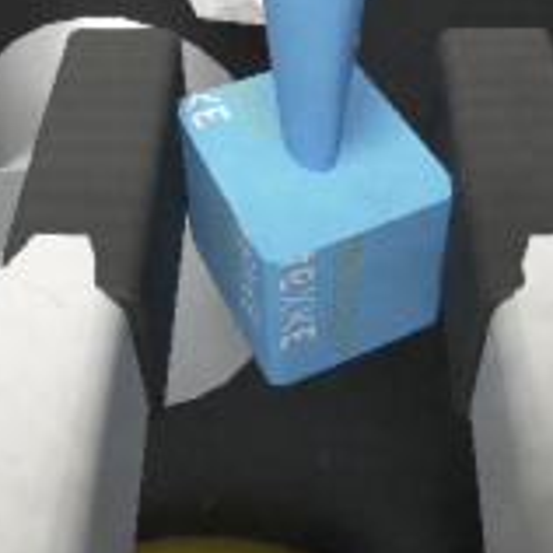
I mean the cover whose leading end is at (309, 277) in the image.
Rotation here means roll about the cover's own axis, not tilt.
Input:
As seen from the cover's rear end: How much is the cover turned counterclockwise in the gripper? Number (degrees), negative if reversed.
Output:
+26
